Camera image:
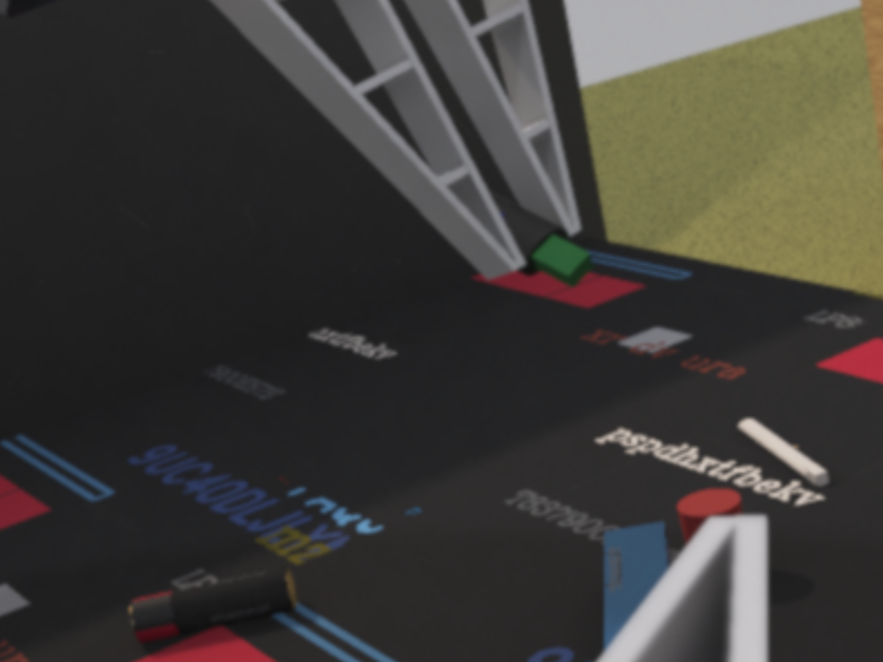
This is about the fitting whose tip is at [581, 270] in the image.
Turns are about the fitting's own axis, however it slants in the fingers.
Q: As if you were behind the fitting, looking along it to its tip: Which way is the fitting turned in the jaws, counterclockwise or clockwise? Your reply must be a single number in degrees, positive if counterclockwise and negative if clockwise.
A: -17
